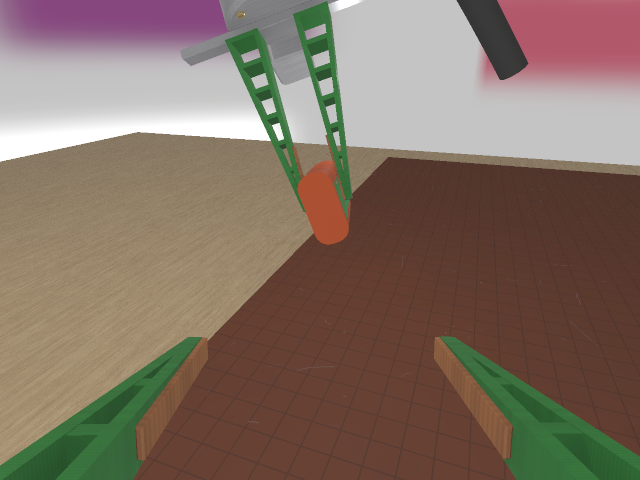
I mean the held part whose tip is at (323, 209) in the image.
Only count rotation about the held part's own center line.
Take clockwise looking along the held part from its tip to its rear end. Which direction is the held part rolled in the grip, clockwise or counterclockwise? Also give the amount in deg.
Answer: counterclockwise, 3.4°
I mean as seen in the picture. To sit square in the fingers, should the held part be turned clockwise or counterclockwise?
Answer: clockwise
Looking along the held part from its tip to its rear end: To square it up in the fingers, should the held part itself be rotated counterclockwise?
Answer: no
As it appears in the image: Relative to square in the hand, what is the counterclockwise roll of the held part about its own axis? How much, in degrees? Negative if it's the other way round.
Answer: 3.4
